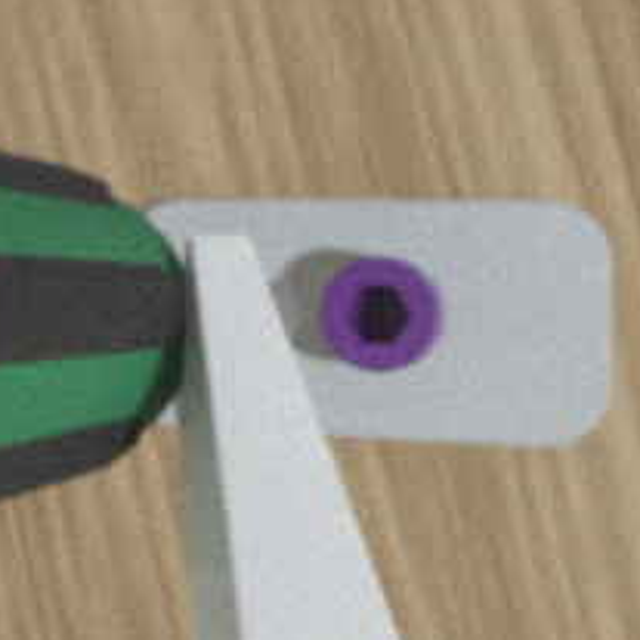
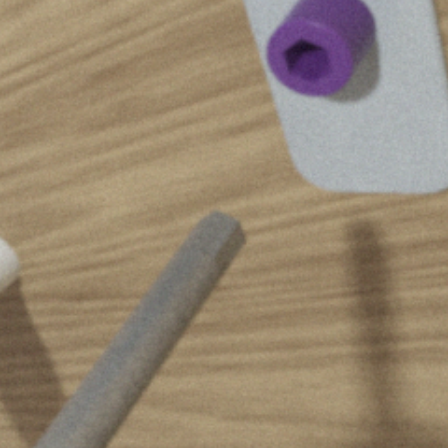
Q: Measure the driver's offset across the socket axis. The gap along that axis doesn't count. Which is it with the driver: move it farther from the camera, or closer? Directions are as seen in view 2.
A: Move it closer to the camera, 5.7 mm.
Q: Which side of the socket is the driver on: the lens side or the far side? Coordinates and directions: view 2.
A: the far side
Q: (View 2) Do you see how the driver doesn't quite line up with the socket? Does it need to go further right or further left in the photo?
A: It needs to go further left.
